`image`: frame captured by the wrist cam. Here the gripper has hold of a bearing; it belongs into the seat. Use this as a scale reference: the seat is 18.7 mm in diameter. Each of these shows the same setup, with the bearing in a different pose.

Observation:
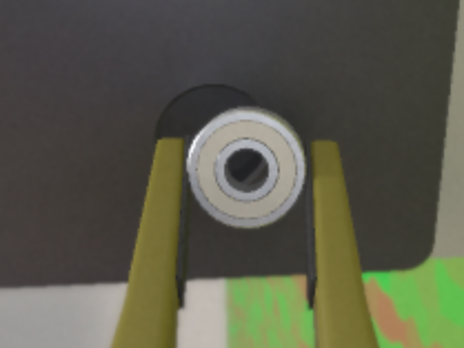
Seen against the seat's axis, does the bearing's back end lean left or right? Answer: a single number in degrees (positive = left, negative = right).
5

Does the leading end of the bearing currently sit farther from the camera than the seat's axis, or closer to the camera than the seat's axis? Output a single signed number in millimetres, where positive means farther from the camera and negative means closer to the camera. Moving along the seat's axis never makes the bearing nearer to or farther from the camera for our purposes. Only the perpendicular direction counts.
1

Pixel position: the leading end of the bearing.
[248, 163]

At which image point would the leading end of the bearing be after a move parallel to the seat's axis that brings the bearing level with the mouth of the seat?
[242, 141]

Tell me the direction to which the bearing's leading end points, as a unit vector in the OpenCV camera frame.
[0.00, -0.19, 0.98]

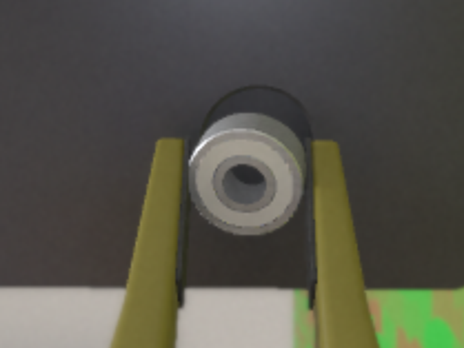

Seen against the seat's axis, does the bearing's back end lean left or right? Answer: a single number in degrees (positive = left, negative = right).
9

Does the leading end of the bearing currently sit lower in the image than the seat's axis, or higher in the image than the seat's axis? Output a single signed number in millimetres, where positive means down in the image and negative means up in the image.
1

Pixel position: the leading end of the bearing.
[251, 165]

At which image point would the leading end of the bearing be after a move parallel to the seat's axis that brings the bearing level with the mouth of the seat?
[251, 151]

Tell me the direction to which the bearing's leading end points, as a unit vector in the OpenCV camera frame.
[0.11, -0.44, 0.89]
